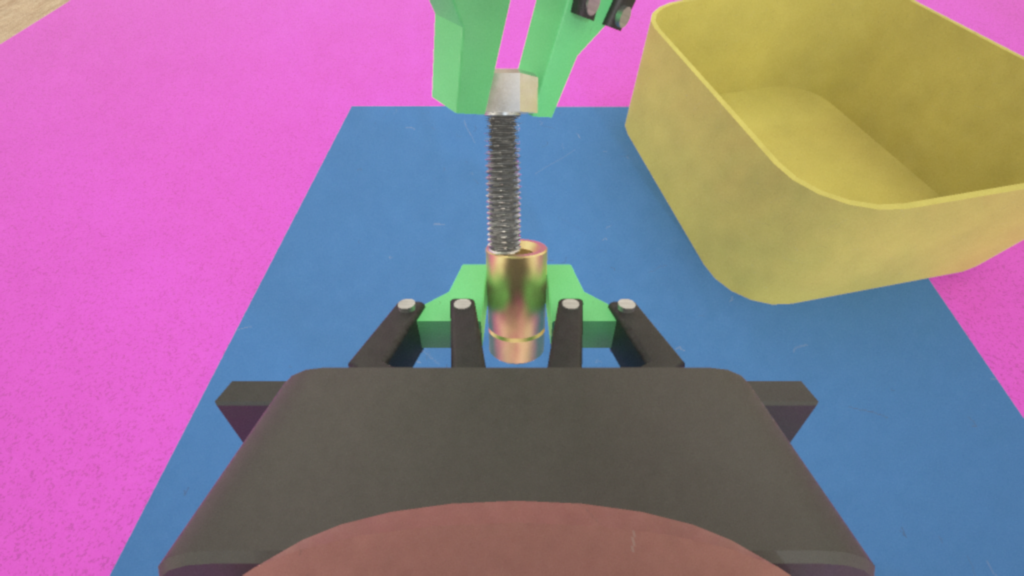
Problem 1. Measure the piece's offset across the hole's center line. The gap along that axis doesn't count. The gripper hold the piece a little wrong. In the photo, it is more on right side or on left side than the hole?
Left side
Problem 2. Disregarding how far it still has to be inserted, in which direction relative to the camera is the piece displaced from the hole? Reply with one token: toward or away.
toward
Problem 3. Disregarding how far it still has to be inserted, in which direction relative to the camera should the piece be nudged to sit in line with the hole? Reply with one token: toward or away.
away
